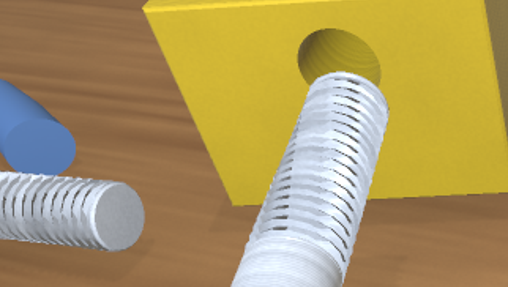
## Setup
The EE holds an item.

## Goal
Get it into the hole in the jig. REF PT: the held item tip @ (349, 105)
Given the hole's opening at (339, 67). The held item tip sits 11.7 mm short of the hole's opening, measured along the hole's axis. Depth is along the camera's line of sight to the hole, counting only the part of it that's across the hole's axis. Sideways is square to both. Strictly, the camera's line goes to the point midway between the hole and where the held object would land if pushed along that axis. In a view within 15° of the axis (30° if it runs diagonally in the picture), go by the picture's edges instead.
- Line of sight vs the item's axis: 37°
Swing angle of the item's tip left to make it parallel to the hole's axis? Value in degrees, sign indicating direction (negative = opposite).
-2
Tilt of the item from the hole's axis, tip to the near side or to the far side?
Near side
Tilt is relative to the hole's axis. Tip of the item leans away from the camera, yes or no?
No
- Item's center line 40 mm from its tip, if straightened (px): (296, 234)
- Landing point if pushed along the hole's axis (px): (361, 75)
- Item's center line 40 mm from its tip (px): (301, 245)
